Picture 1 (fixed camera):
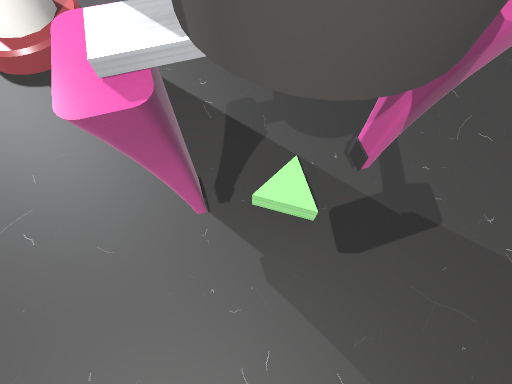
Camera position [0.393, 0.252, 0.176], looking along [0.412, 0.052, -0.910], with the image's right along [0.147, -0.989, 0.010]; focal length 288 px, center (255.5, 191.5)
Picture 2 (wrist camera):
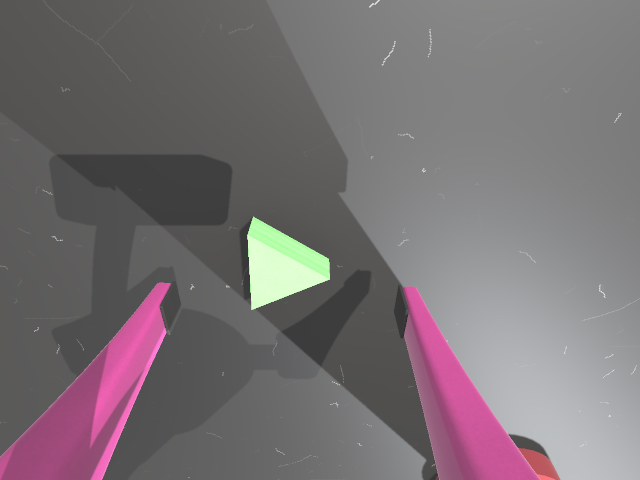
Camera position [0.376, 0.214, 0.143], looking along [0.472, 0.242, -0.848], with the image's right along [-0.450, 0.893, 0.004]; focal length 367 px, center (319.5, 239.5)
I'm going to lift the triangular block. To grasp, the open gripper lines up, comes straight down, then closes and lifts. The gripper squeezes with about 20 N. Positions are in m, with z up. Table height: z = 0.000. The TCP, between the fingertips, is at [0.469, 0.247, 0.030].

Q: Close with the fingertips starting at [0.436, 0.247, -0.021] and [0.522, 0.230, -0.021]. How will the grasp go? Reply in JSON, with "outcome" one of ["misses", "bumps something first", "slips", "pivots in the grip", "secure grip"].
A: {"outcome": "bumps something first"}
